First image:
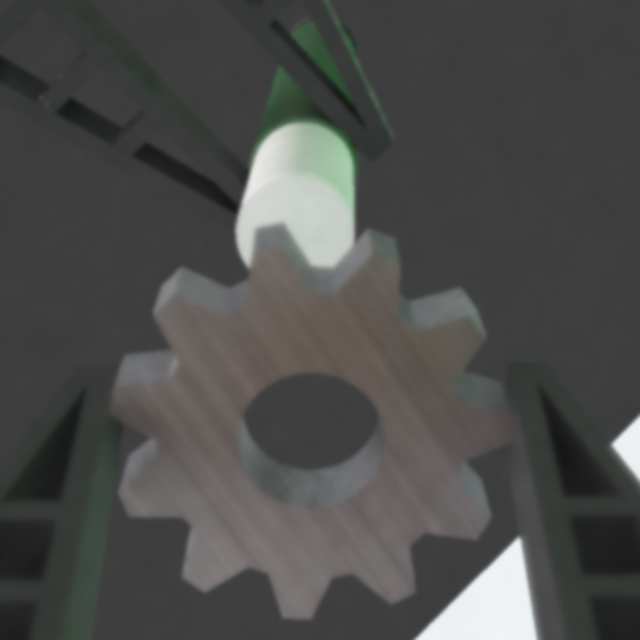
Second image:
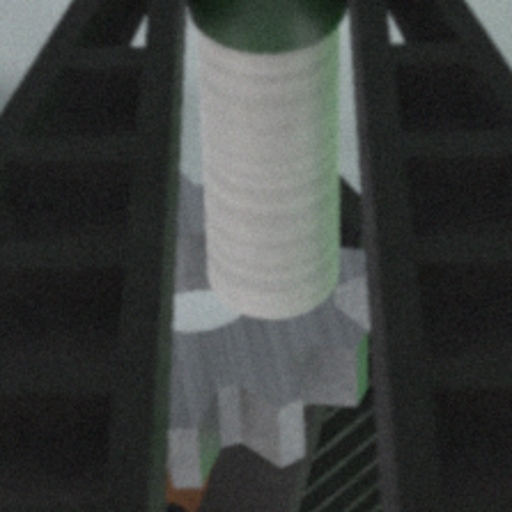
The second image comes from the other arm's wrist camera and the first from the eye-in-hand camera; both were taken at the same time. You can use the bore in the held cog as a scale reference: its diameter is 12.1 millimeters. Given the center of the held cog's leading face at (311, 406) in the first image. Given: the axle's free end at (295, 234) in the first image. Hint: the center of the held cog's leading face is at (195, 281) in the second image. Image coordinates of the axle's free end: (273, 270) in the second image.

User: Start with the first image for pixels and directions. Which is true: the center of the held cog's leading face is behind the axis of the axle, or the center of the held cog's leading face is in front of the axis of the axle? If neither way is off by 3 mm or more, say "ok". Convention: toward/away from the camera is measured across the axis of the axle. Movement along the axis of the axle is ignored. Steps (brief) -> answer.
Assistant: The first image: leading end at (311, 406), axle at (295, 234)
The second image: leading end at (195, 281), axle at (273, 270)
Let g be the gap along the axis, d the offset away from the first image's camera, and s the offset to the right in the first image
s ≈ 2.9 mm
In the first image it looks 14.7 mm out along the axis: 0.25 g + 0.97 d - 0.04 s = 14.7
In the second image it looks 0.8 mm out along the axis: 0.71 g - 0.47 d - 0.52 s = 0.8
Solving: g = 11.4 mm, d = 12.3 mm
=> Behind
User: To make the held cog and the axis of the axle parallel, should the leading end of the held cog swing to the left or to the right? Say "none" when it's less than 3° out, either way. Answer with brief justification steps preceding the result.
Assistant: Leading end at (311, 406)
10 mm back along its center line: (311, 452)
If it were straight, that would be at (308, 451)
The difference has a component of 3.3 px to the right
At about 12.36 px/mm, that's 3.3 / 12.36 = 0.3 mm
Its back end leans asin(0.3 / 10) = 2° that way, so its leading end points to the left
=> none
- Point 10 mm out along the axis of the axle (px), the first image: (291, 263)
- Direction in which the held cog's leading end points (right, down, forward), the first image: [-0.02, -0.35, 0.94]
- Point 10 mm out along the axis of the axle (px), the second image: (274, 354)
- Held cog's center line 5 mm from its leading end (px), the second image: (197, 318)
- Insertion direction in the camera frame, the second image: [-0.01, -0.84, -0.55]
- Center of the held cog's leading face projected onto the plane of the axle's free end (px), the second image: (189, 187)
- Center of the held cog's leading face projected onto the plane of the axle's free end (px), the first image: (314, 363)
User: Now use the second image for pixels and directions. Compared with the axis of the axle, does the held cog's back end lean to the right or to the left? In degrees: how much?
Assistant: Right, 1°
